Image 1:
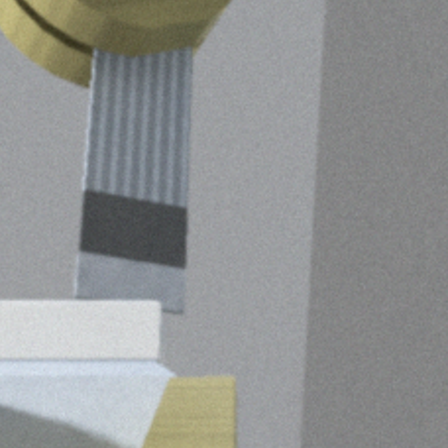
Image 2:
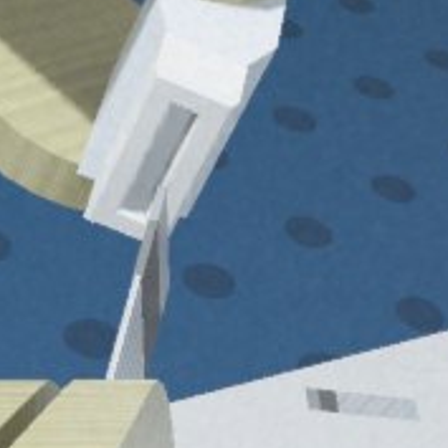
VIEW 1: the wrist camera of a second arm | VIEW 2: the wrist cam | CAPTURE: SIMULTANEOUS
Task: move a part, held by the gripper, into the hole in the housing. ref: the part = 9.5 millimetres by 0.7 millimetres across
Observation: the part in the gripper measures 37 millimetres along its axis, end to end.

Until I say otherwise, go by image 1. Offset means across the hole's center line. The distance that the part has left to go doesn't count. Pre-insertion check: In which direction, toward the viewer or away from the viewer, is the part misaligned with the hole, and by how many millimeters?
Away from the viewer, 2 mm

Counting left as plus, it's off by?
-5 mm

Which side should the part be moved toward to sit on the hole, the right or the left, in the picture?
left
